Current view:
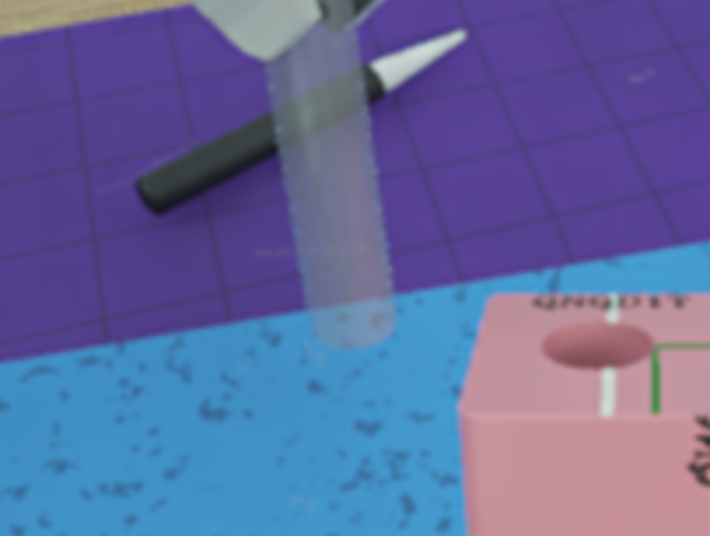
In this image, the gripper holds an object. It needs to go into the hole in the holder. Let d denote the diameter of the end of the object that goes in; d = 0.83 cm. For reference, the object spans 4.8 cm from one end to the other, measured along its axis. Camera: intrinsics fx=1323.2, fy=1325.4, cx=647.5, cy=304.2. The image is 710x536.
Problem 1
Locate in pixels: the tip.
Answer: [355, 331]
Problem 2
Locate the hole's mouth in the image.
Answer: [598, 344]
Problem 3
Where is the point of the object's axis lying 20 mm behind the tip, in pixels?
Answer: [325, 141]
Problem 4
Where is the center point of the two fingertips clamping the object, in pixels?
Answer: [332, 25]
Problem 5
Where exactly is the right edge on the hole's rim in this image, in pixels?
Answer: [654, 341]
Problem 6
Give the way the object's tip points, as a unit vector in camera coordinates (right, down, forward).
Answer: [0.04, 0.89, 0.45]
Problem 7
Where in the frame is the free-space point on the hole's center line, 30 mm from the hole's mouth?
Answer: [593, 41]
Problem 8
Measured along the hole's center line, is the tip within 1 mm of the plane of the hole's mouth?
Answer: yes
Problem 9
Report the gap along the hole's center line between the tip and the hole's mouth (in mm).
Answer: 0.6
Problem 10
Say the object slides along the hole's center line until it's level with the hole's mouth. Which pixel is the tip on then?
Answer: [355, 336]
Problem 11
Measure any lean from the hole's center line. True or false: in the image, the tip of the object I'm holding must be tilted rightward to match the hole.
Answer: False
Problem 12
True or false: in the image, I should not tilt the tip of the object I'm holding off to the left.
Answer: False
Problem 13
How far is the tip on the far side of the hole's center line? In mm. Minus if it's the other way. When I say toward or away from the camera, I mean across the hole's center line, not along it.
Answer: +5.3
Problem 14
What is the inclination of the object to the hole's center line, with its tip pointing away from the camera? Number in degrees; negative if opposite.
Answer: +2.5
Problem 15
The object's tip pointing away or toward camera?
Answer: away
